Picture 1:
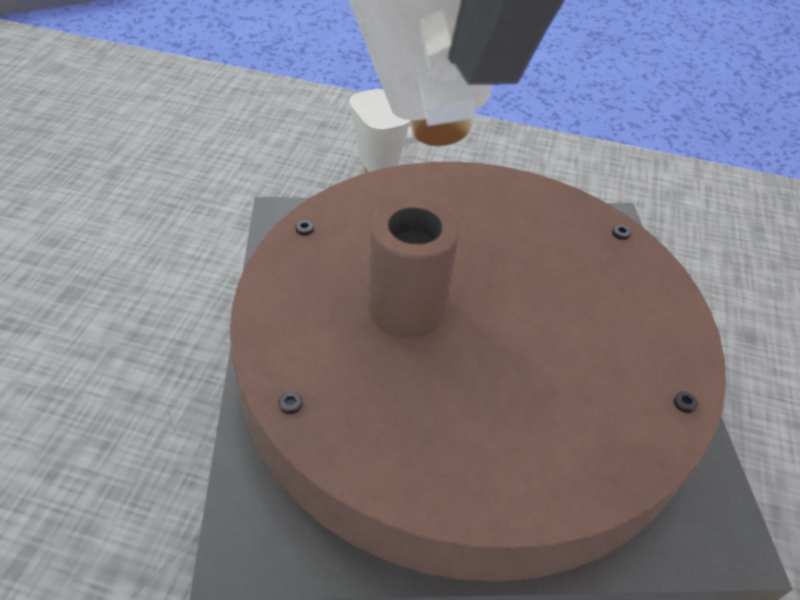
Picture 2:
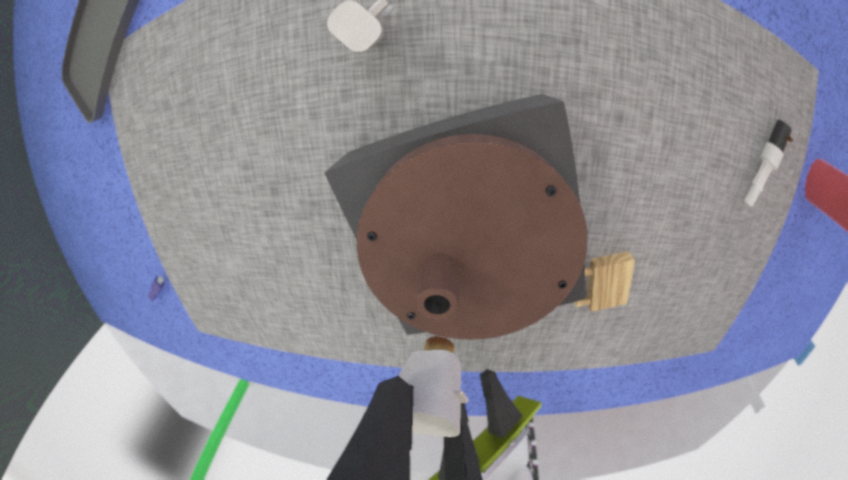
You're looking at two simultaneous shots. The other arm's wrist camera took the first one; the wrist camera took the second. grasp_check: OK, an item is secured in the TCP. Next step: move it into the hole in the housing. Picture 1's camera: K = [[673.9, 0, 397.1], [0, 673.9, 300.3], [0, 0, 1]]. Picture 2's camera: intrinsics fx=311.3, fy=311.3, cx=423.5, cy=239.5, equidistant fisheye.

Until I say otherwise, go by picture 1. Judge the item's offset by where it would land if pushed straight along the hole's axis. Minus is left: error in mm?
3.1 mm
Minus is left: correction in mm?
-3.1 mm
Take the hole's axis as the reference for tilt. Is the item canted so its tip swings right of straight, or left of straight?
Right
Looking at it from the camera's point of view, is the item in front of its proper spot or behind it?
behind
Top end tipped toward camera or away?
toward
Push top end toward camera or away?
away
